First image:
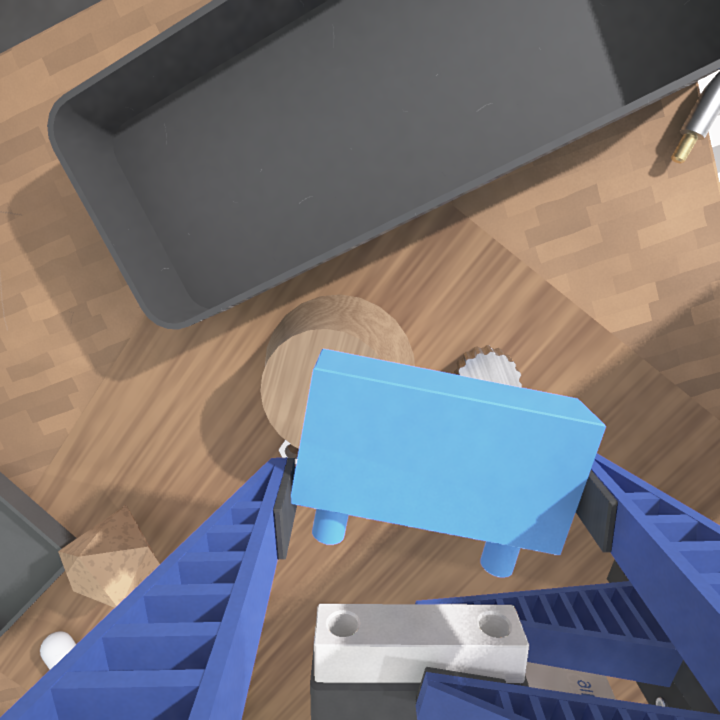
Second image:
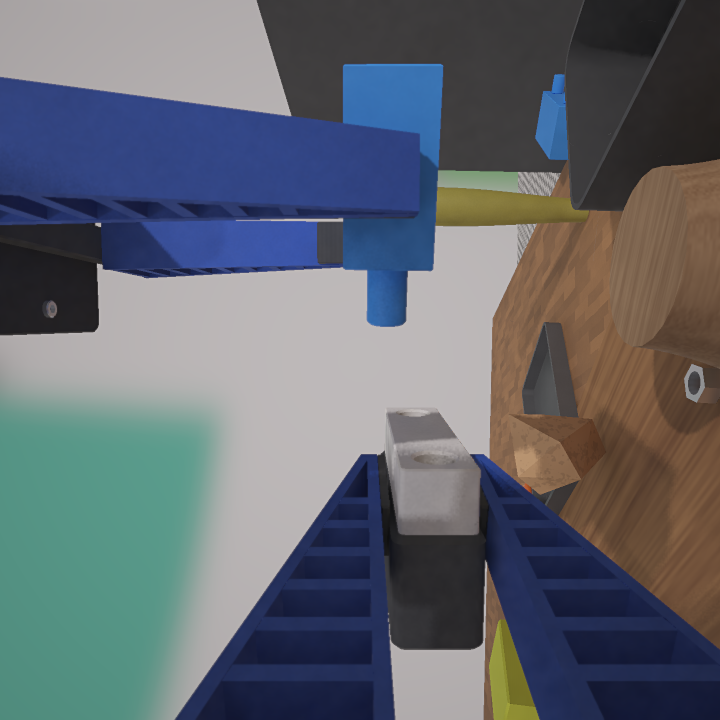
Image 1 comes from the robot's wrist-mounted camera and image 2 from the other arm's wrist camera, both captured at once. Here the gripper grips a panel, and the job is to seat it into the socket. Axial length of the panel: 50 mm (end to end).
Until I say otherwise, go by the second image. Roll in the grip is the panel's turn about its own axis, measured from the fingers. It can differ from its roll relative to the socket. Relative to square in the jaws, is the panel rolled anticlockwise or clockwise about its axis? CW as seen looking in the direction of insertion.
Clockwise

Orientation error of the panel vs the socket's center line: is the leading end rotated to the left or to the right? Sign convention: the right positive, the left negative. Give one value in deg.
-1

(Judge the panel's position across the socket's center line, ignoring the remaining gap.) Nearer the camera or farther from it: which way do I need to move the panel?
Nearer the camera.

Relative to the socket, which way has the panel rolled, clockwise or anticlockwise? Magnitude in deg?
Clockwise, 2 deg

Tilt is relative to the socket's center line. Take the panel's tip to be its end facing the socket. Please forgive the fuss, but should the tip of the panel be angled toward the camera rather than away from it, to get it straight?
Yes
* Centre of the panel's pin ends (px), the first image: x=411, y=551
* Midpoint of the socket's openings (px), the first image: x=418, y=623
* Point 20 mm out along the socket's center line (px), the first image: x=421, y=570
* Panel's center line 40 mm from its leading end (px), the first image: x=446, y=419
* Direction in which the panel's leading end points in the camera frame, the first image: [-0.19, 0.94, 0.28]
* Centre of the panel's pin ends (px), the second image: x=385, y=304
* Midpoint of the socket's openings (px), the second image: x=422, y=431
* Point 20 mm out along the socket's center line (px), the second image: x=423, y=356
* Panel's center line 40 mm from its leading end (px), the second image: x=389, y=144
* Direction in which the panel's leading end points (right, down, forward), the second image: [-0.01, 0.96, 0.29]
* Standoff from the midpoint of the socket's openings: 33.8 mm
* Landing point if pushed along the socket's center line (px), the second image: x=385, y=427
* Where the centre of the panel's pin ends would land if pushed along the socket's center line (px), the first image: x=407, y=649
